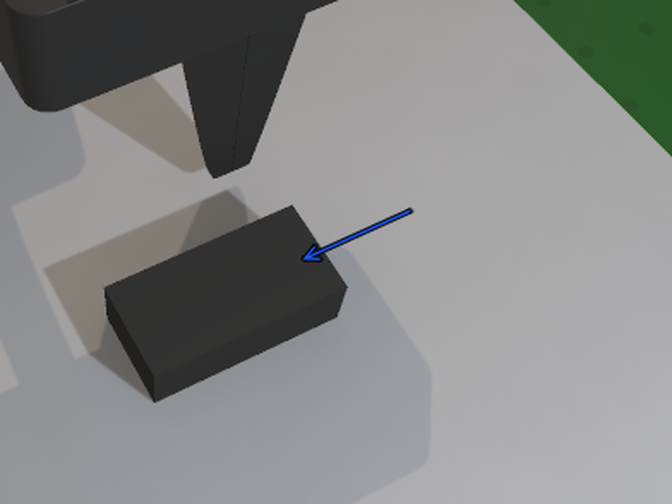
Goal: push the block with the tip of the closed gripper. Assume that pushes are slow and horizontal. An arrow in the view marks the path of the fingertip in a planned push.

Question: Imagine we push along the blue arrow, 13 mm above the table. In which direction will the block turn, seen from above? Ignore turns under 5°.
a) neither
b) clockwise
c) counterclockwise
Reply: a
